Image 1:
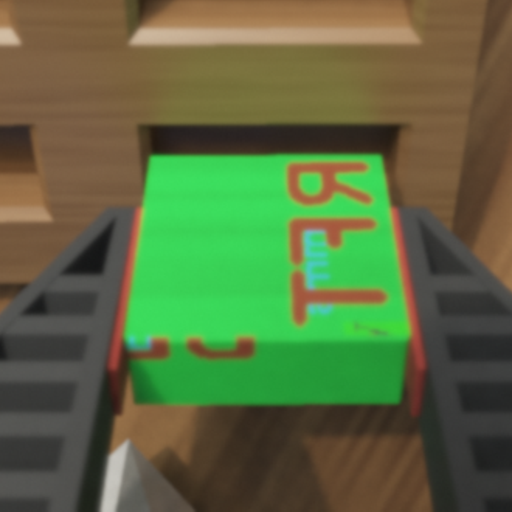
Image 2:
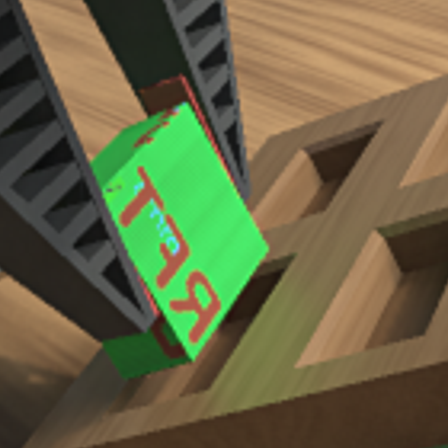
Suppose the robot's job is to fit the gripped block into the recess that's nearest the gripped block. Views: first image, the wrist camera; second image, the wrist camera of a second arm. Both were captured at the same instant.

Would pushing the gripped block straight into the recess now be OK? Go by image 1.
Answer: Yes. It's lined up and straight, so push it straight in.
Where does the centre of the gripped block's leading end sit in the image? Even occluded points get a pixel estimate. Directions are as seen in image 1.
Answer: (265, 186)
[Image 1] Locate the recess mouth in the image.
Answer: (274, 174)
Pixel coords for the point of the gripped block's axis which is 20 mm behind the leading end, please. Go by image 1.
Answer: (267, 346)
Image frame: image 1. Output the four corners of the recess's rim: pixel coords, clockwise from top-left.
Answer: (147, 131), (402, 130), (393, 213), (155, 214)
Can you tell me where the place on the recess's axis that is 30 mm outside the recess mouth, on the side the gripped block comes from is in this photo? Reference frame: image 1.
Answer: (278, 429)
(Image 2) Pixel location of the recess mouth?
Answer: (204, 330)
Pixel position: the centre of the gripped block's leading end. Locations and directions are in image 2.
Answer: (200, 313)
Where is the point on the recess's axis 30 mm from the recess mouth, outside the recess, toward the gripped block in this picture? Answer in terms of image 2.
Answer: (86, 125)
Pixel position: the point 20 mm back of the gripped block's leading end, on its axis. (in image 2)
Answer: (121, 179)
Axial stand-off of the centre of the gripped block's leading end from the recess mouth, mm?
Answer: 2.0 mm
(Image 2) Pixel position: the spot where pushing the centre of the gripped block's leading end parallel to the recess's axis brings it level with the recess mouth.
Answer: (207, 326)
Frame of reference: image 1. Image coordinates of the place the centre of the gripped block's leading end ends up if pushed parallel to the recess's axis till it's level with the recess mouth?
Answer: (265, 174)
